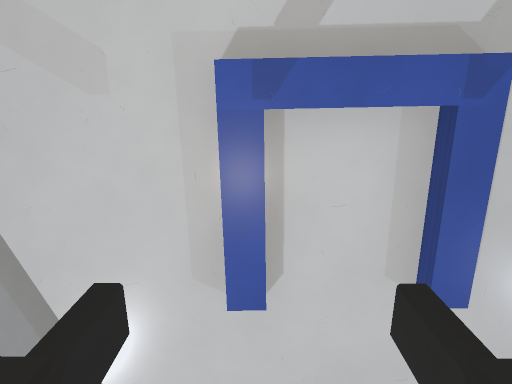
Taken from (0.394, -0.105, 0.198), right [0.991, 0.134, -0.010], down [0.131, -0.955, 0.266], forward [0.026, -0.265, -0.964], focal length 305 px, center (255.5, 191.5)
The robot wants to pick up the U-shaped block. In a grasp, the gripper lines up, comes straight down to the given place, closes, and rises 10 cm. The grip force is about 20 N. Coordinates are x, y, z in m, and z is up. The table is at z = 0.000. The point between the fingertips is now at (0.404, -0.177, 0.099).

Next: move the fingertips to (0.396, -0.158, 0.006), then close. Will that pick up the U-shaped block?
Yes
